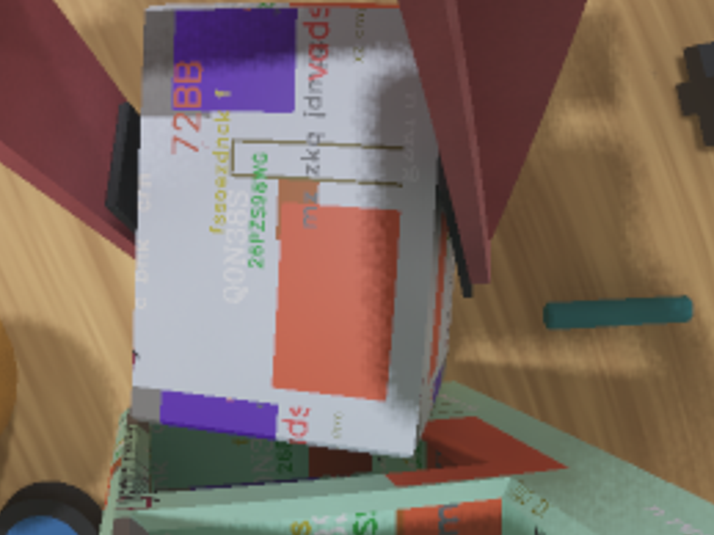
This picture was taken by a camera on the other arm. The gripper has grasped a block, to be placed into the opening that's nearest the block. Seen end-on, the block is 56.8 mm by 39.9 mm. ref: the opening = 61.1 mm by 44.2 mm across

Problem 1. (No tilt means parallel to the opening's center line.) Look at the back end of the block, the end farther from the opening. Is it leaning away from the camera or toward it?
Toward it
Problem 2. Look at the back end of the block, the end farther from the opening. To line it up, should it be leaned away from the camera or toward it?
Away
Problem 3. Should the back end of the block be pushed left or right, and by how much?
Left, 7°
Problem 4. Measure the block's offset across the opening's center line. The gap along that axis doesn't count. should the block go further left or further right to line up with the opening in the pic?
further left
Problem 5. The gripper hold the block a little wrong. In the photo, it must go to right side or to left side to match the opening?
Left side
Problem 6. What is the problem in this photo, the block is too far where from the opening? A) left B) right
B
